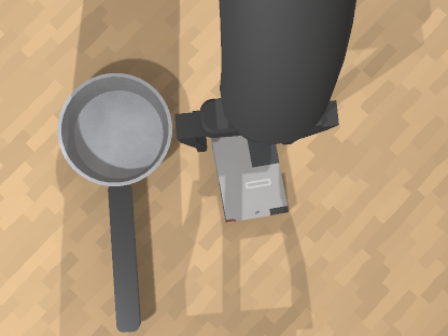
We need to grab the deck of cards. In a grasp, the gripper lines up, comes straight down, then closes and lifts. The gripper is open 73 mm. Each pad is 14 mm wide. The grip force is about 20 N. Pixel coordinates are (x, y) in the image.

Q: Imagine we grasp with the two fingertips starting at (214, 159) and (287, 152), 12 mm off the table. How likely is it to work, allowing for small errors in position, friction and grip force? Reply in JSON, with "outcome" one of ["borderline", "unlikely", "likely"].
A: {"outcome": "borderline"}
